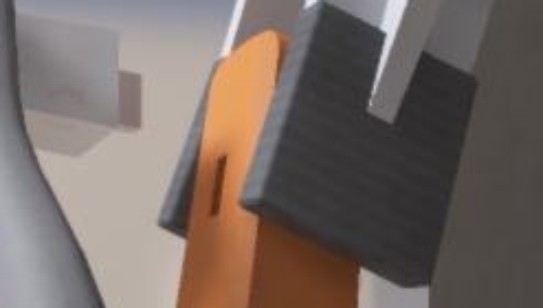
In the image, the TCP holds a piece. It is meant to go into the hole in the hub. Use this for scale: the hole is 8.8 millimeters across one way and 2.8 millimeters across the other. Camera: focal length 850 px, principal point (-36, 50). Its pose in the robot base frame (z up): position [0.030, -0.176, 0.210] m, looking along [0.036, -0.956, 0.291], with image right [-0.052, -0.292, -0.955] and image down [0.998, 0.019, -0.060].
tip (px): (138, 103)
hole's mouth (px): (217, 185)
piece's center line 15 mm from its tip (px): (39, 84)
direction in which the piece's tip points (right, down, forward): [0.96, 0.19, 0.21]
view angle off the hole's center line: 66°
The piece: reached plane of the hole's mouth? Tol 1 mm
no
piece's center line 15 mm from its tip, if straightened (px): (40, 68)
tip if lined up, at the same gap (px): (134, 155)
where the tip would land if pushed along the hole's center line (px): (217, 133)
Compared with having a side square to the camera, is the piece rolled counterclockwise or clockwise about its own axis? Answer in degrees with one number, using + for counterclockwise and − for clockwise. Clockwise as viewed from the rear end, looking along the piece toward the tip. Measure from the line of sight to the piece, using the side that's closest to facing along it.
25
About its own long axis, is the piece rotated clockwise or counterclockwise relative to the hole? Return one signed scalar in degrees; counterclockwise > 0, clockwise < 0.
1
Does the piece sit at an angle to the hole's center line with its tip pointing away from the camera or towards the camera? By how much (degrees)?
away, 7°
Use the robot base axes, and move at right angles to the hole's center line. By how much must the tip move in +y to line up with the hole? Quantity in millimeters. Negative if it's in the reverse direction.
6.4
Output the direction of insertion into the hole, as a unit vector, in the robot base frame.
[0.30, -0.36, -0.89]
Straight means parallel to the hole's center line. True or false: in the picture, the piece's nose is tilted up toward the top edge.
True
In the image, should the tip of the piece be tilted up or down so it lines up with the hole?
down
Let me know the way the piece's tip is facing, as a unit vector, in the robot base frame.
[0.15, -0.48, -0.87]
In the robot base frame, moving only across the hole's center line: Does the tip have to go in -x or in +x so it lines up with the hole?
+x
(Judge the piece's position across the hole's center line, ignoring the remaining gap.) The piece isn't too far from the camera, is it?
Yes, it is.
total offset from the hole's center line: 9.1 mm
